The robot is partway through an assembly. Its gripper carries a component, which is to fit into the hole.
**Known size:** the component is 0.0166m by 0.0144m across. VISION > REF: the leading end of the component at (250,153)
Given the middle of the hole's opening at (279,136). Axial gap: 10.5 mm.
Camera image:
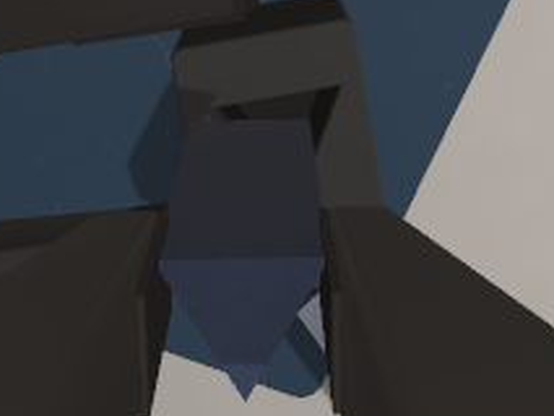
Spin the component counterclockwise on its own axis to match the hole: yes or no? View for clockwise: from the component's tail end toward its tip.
yes
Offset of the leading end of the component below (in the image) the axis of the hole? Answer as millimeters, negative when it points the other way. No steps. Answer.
0
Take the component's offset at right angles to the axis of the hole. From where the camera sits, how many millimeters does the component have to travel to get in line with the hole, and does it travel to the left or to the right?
4 mm, to the right
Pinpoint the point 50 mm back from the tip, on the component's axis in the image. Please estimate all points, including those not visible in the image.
(246,246)
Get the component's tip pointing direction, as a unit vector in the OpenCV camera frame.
[-0.02, -0.25, 0.97]
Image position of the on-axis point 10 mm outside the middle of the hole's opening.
(279,149)
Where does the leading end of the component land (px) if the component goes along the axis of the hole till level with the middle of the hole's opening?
(251,138)
